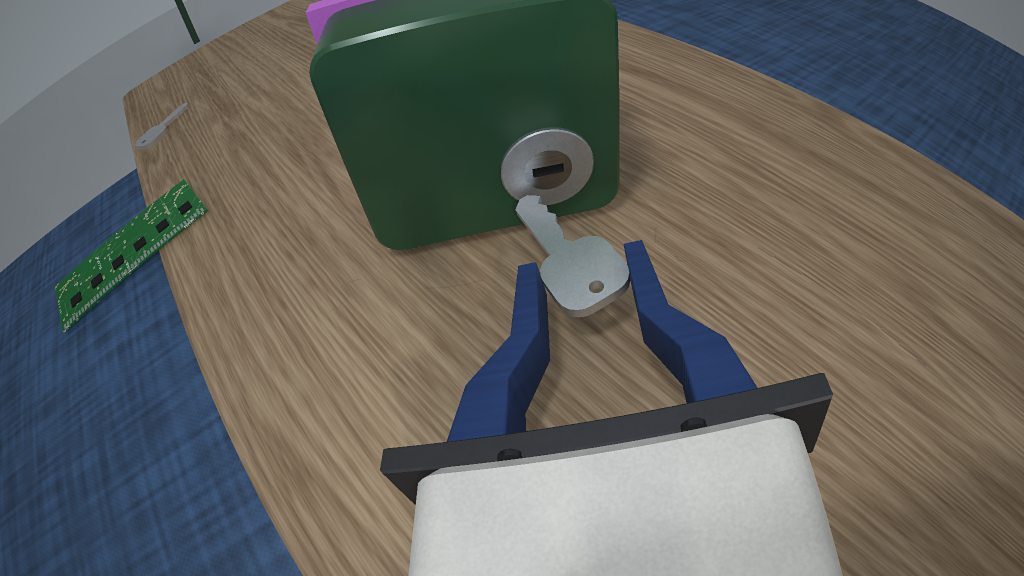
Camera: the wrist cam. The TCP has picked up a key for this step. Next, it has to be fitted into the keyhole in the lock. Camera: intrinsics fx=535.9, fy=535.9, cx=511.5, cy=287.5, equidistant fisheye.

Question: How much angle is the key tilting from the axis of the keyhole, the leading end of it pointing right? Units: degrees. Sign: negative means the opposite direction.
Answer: -16

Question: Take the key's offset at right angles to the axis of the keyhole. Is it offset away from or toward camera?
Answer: Away

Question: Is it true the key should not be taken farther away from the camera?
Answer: Yes

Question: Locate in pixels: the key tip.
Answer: x=524, y=200

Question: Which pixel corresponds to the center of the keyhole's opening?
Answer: x=548, y=170

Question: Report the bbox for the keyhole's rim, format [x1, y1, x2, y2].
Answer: [532, 163, 564, 177]

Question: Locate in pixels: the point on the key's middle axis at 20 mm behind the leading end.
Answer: x=556, y=238

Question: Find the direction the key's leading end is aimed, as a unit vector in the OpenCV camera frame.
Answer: [-0.43, -0.66, 0.61]

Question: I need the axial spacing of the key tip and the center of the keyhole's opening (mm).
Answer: 1.9

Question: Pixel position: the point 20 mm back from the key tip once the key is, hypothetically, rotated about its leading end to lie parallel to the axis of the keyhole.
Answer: x=537, y=244

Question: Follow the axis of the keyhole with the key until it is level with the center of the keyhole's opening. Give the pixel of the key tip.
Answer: x=523, y=196
